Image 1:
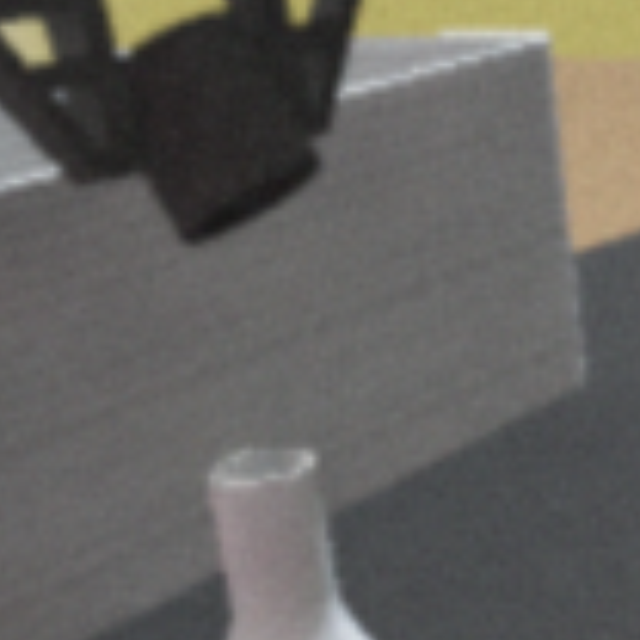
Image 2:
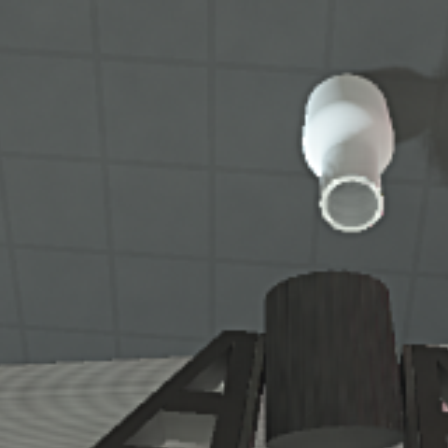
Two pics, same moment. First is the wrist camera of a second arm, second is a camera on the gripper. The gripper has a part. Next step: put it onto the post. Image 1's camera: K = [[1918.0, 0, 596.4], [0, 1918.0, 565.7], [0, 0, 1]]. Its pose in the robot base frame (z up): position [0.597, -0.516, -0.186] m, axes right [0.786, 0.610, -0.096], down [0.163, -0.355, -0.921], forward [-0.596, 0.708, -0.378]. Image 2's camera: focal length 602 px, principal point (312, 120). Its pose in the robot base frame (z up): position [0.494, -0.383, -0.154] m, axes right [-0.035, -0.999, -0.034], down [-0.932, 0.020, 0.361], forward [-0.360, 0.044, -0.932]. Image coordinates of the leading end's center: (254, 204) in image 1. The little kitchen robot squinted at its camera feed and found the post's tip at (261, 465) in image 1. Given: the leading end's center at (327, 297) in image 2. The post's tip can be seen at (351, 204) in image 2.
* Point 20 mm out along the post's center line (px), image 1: (230, 288)
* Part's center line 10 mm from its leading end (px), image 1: (204, 121)
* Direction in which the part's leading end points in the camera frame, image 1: [0.51, 0.86, 0.07]
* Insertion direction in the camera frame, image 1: [0.10, 0.92, 0.38]
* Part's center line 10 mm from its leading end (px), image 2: (331, 371)
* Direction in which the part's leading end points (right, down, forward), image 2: [-0.05, -0.78, 0.63]
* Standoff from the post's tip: 28.2 mm
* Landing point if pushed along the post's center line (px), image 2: (328, 199)
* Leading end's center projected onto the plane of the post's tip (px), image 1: (295, 454)
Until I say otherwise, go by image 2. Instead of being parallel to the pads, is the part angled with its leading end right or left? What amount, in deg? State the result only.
7.0 deg left
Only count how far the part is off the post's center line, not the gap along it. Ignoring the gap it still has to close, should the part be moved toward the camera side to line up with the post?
No
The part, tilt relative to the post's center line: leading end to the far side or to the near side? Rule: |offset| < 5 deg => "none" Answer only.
Near side
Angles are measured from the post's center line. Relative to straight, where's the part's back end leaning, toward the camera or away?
It's leaning away from the camera.
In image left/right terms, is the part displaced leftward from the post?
Yes
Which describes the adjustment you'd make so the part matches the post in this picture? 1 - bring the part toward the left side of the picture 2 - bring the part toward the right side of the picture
2
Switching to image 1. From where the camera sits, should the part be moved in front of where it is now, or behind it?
in front
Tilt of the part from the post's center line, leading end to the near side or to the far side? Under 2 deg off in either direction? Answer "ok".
Near side
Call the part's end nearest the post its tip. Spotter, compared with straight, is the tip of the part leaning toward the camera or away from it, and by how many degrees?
Toward the camera, 21.6°
